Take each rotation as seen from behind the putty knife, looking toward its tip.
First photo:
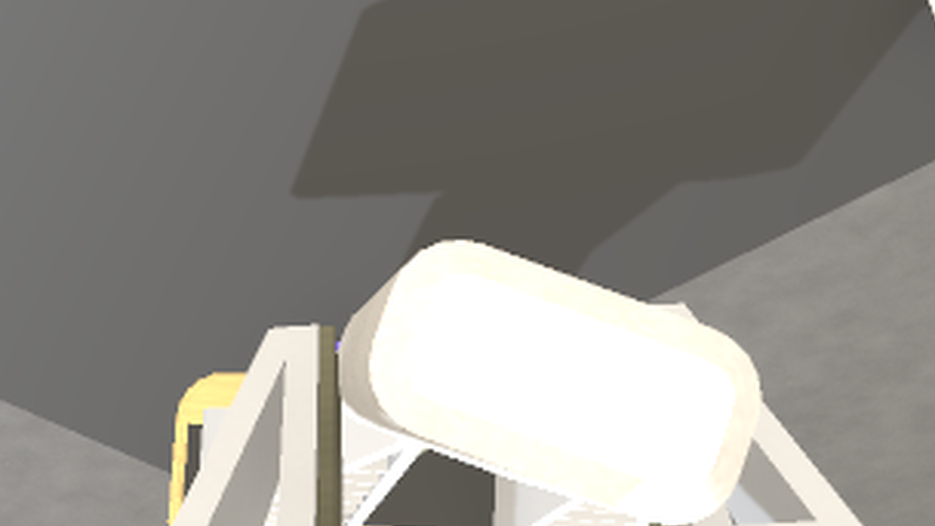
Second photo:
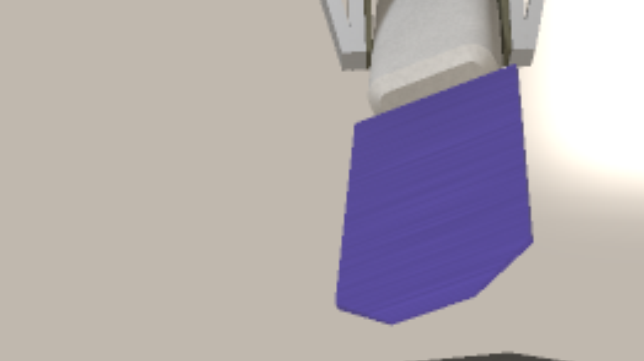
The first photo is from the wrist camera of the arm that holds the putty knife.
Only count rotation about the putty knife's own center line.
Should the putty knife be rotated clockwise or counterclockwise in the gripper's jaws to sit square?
counterclockwise
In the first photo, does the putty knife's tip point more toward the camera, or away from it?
away
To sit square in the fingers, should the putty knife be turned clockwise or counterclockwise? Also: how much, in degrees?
counterclockwise, 24°
